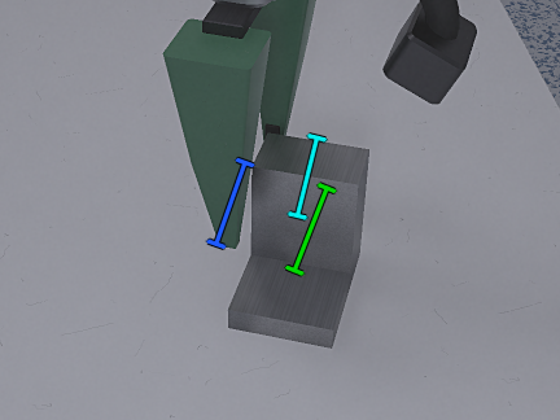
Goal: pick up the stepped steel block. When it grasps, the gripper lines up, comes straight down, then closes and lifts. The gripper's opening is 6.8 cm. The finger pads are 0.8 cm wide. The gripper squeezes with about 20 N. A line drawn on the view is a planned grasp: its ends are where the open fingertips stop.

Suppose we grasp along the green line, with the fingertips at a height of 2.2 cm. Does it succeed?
Yes
